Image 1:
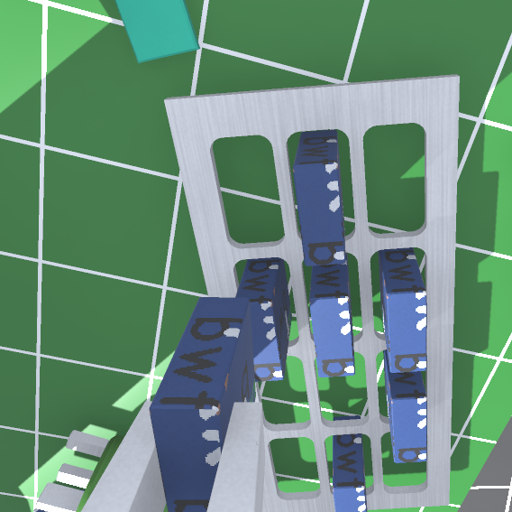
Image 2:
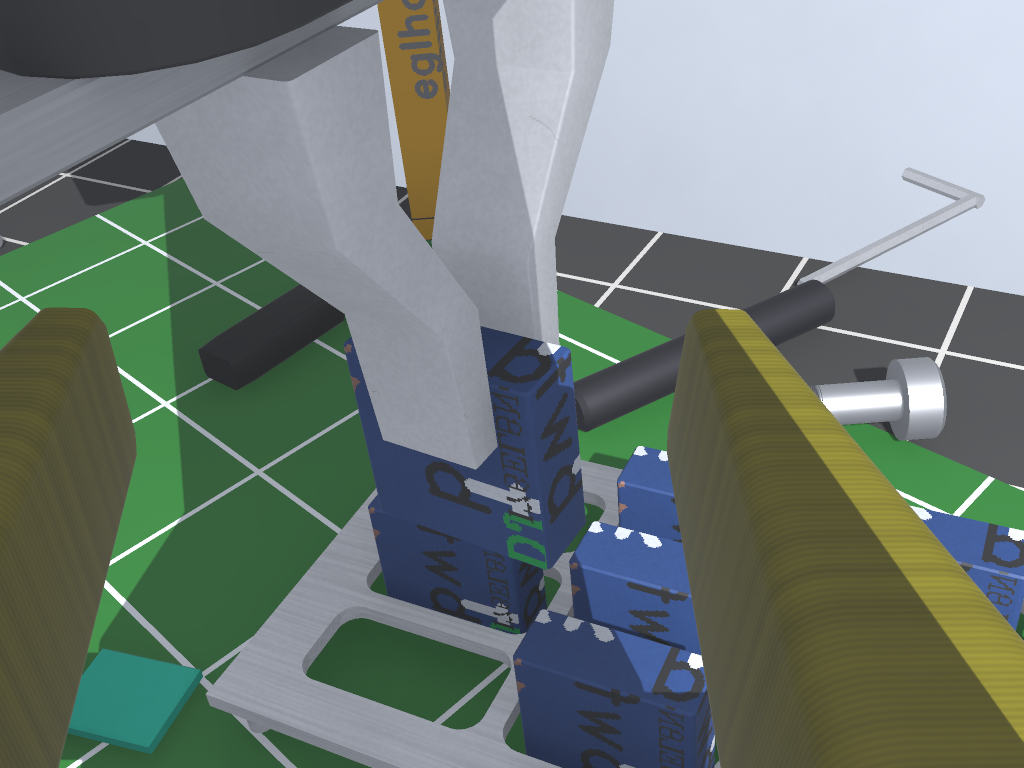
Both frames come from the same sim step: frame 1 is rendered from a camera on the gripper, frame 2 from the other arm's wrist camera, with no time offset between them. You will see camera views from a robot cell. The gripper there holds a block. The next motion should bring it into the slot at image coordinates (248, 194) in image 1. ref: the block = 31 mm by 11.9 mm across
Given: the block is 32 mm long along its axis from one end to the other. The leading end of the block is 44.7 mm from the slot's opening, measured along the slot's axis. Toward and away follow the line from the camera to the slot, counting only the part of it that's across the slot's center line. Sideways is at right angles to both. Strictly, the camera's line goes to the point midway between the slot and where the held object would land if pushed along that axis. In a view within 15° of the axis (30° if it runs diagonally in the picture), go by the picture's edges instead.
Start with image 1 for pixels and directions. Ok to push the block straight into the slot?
No. Turn the block 6° counterclockwise, as seen from its tail end. Shift the block 8.7 mm left and 20.0 mm toward the camera. Then push it straight in.
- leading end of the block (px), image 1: [228, 349]
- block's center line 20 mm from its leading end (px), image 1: [208, 416]
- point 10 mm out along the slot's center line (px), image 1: [243, 208]
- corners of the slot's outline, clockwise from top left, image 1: [207, 138], [270, 133], [286, 245], [229, 249]
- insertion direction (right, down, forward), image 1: [-0.01, -0.40, 0.92]
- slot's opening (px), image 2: [405, 664]
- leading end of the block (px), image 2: [481, 516]
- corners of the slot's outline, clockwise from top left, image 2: [347, 601], [519, 655], [472, 736], [292, 672]
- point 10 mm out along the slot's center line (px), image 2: [397, 627]
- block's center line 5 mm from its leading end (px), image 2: [477, 492]
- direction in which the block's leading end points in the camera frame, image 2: [0.10, 0.81, 0.58]
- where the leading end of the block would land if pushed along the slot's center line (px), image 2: [508, 702]
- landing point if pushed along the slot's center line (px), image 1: [256, 255]
